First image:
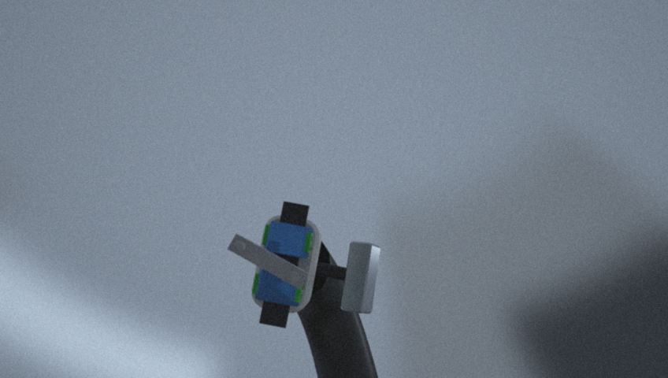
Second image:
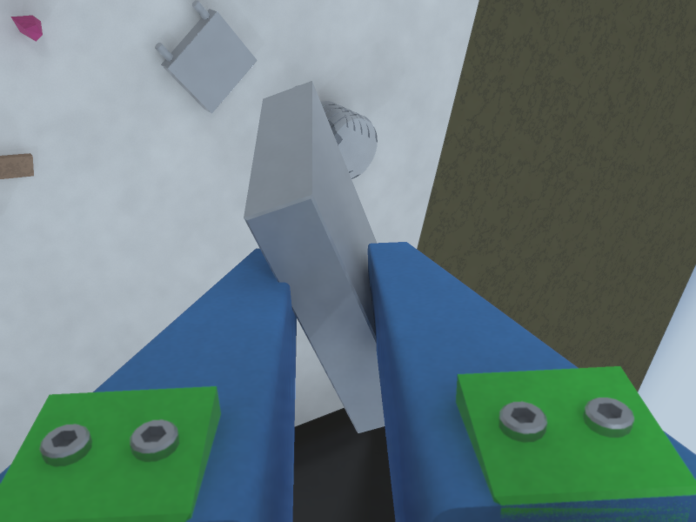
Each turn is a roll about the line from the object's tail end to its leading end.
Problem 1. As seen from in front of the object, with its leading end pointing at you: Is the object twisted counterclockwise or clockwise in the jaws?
clockwise
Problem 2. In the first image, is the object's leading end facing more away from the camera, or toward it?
toward
